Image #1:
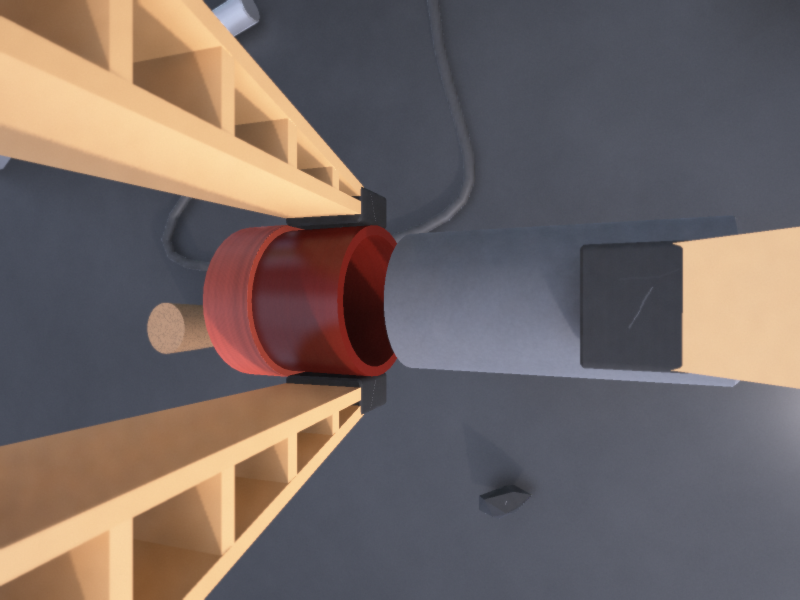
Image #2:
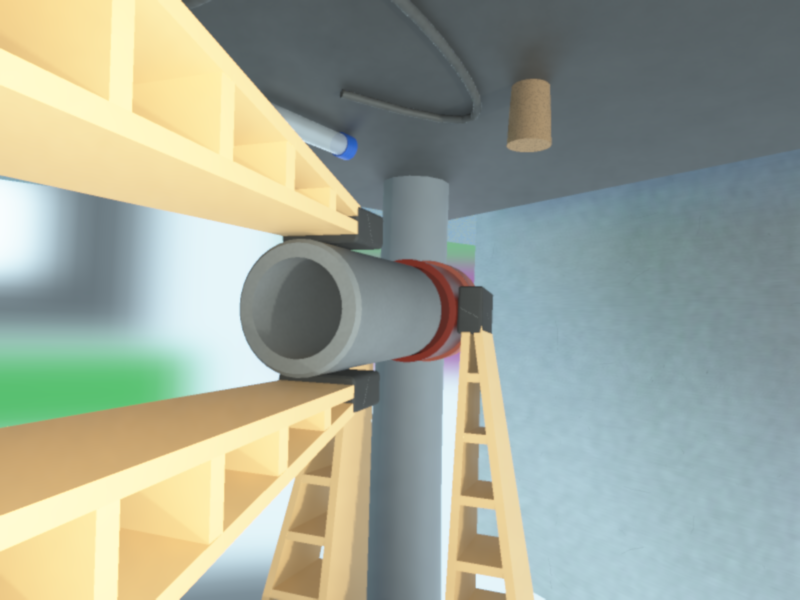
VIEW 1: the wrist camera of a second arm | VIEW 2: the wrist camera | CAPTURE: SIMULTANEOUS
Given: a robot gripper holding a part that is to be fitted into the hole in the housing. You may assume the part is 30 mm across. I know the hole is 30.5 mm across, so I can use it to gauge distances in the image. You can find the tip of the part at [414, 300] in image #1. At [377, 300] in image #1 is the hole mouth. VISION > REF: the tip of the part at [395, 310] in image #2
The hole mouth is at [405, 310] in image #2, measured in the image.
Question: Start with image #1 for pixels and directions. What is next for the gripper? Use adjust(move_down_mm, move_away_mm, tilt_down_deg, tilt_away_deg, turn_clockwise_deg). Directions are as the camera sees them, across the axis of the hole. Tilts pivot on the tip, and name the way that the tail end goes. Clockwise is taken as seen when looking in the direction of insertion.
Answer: adjust(0.0, 0.0, 0, 0, 0)
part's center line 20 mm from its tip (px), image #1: [501, 300]
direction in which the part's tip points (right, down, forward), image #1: [-0.90, 0.00, 0.44]
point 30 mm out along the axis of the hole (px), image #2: [371, 310]
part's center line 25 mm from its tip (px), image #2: [364, 309]
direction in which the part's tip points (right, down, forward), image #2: [0.33, 0.02, 0.94]
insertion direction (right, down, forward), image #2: [0.33, 0.02, 0.94]
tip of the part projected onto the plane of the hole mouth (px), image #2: [405, 310]
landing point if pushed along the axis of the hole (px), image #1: [378, 300]
